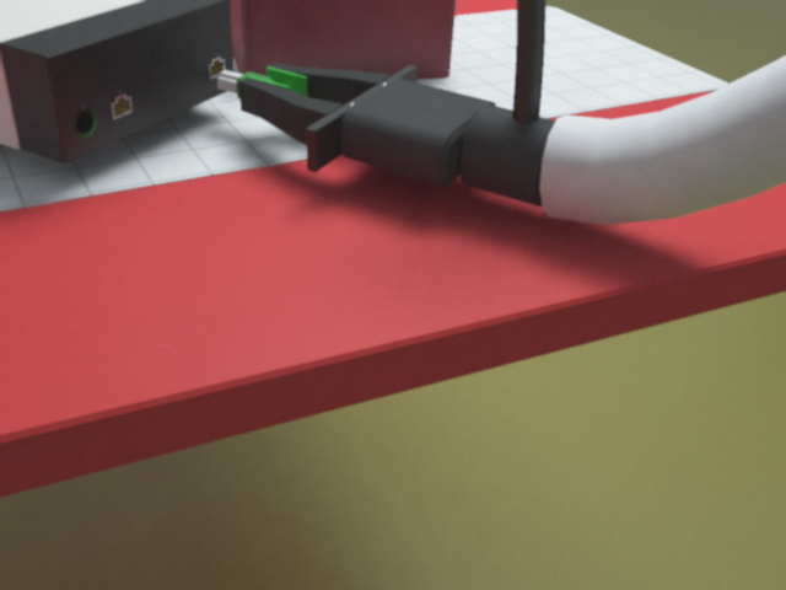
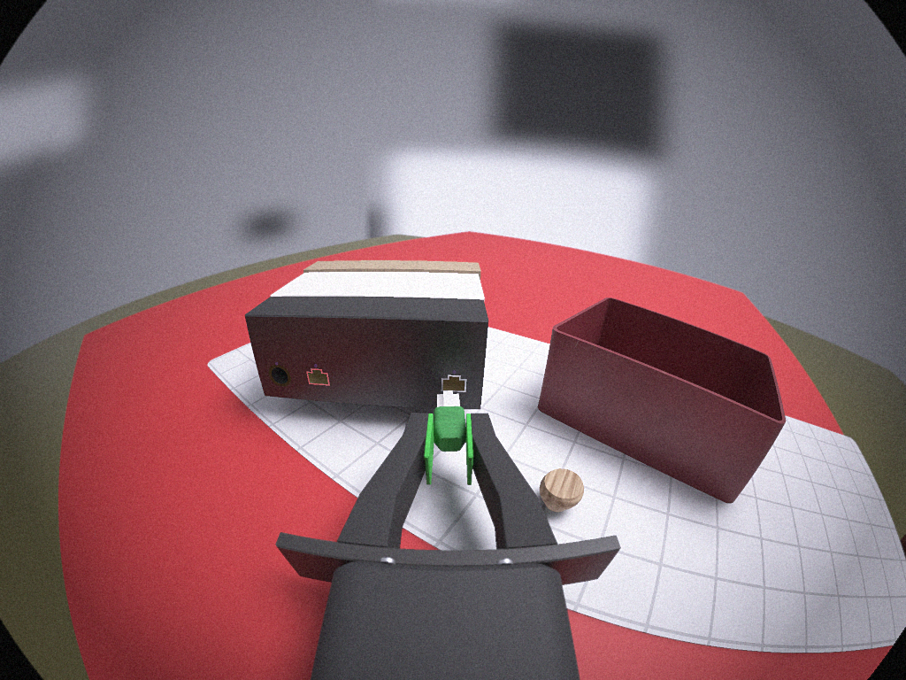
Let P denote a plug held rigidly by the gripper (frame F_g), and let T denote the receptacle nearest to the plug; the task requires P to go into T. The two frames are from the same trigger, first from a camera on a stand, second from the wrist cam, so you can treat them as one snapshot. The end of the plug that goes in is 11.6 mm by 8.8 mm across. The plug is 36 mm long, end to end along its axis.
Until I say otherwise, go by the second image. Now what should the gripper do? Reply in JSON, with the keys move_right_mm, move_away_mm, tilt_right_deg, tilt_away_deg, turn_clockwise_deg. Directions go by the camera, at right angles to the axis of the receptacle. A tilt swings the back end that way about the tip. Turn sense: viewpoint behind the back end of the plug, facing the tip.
{"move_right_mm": 3.0, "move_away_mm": -4.5, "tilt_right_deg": -3, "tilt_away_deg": -1, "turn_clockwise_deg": 2}
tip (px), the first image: (222, 80)
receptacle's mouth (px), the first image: (217, 69)
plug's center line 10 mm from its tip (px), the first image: (236, 83)
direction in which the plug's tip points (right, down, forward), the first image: [-0.89, -0.30, 0.34]
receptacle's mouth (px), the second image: (453, 385)
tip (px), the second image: (448, 398)
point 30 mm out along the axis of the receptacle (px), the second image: (453, 419)
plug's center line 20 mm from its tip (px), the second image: (449, 422)
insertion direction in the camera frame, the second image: [0.00, -0.44, 0.90]
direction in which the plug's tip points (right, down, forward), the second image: [-0.05, -0.45, 0.89]
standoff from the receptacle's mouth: 6.5 mm
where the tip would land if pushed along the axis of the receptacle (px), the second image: (448, 391)
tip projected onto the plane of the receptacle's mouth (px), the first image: (214, 77)
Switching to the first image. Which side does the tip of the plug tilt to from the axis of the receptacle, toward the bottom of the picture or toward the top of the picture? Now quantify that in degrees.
down, 1 degree
